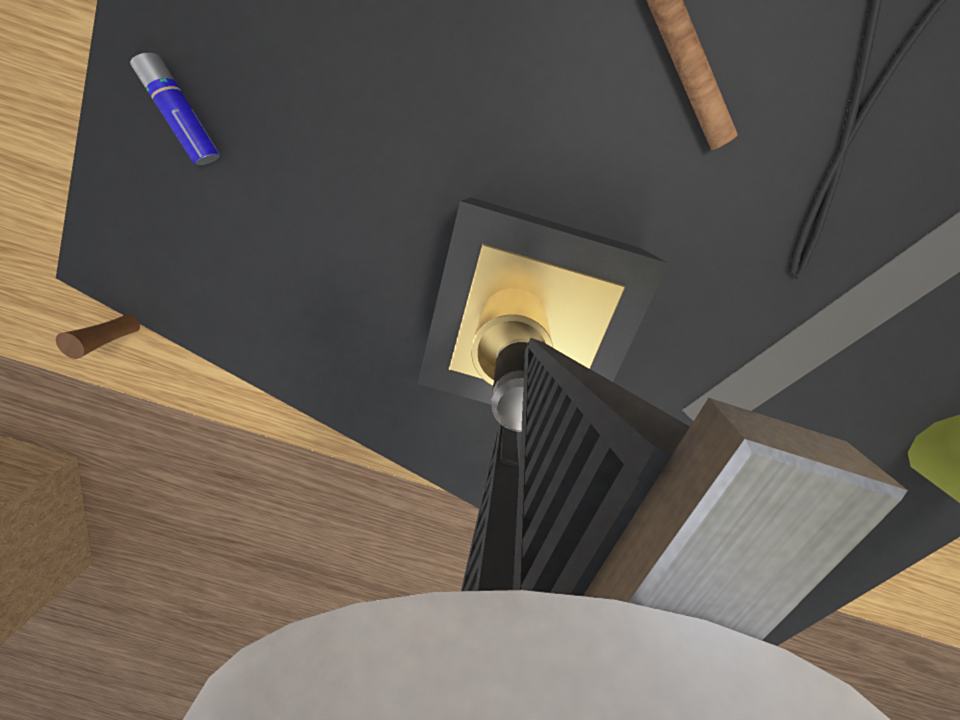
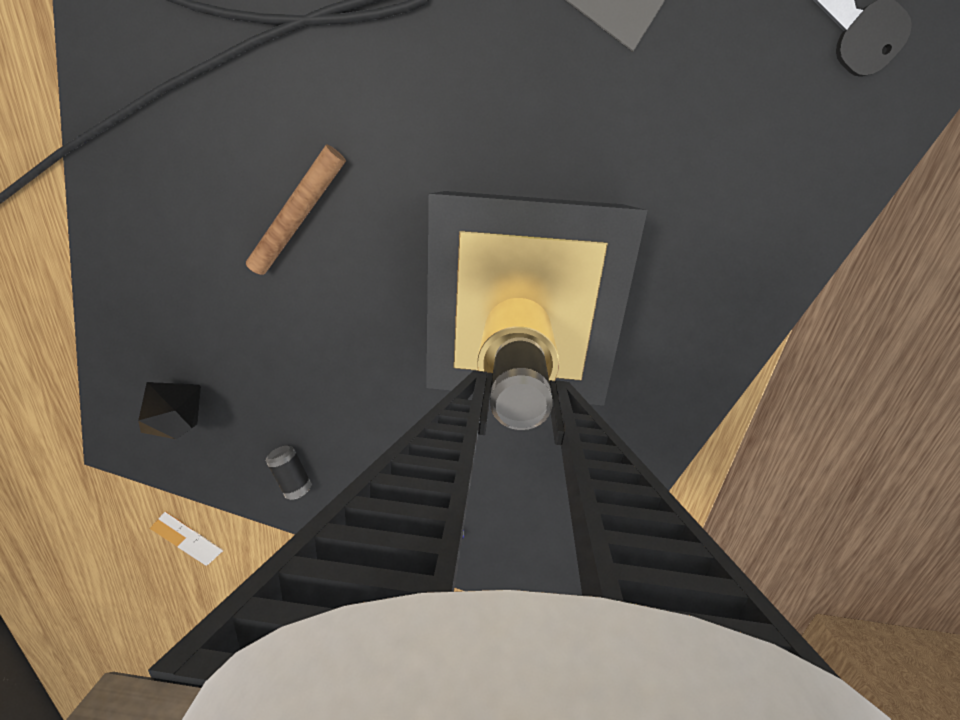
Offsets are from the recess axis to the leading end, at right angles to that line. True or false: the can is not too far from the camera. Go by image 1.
False

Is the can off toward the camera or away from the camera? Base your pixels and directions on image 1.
away from the camera

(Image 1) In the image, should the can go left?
Yes

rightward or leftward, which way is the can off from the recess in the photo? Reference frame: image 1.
rightward
